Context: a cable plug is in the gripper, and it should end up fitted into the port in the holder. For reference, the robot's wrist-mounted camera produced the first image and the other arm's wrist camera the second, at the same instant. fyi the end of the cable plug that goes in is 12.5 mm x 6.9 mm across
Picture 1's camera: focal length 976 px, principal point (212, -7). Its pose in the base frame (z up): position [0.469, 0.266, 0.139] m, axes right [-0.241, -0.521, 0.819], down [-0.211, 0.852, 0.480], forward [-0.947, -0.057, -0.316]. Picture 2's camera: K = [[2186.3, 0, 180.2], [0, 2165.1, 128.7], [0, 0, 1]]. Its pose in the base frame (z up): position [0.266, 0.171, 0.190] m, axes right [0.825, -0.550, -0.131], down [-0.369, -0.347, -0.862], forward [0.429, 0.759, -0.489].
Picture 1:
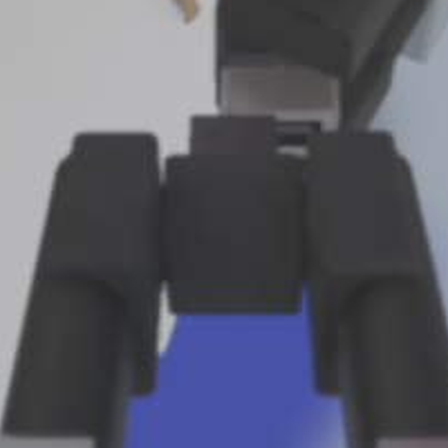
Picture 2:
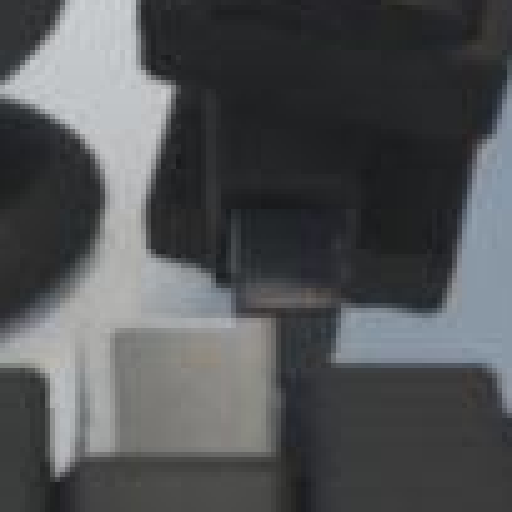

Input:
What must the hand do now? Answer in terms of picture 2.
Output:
Shift the cable plug 7.1 mm left and 7.5 mm towards the camera. Then slide it straight in.
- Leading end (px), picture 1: (232, 128)
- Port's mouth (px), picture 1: (280, 134)
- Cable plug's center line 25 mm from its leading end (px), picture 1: (233, 285)
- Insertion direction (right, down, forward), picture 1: [0.01, -0.71, 0.70]
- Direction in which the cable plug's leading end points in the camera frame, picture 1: [0.01, -0.71, 0.70]
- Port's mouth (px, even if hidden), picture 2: (177, 367)
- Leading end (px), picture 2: (285, 345)
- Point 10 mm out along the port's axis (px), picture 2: (176, 224)
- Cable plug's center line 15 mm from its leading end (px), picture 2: (280, 145)
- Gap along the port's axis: 4.2 mm
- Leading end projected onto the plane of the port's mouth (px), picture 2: (287, 405)
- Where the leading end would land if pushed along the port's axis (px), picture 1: (232, 105)
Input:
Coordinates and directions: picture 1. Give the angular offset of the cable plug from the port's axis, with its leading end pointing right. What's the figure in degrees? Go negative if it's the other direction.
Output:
0
